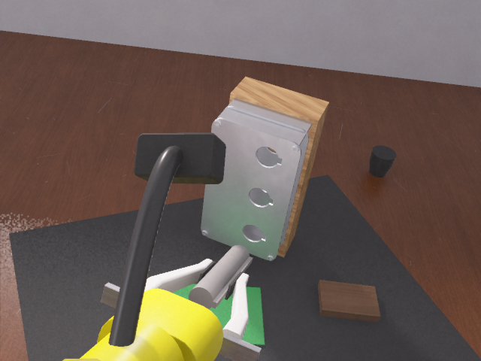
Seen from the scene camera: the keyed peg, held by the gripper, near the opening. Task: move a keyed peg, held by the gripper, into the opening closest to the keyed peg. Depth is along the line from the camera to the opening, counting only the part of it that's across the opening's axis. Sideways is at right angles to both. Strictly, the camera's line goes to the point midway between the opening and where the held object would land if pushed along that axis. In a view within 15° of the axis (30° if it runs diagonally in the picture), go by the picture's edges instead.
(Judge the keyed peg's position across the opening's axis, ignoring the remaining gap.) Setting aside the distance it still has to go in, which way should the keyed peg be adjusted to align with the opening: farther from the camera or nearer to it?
Farther

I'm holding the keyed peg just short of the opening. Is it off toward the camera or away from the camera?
It's off toward the camera.

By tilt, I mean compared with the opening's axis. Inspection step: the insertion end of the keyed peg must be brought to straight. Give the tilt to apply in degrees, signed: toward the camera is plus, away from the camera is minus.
21°
